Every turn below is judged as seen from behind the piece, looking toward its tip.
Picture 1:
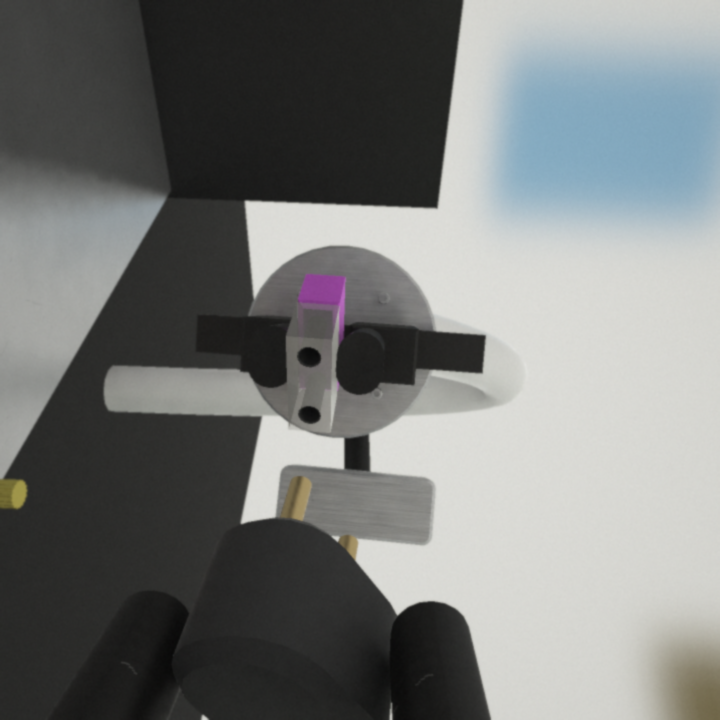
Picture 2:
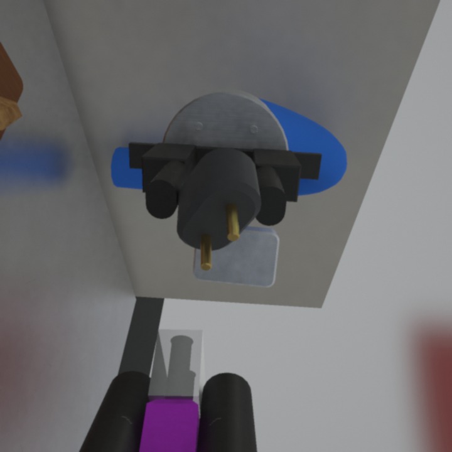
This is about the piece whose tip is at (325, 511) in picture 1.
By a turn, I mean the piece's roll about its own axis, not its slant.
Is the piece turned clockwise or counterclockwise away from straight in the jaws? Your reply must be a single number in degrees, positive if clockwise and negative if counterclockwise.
-31
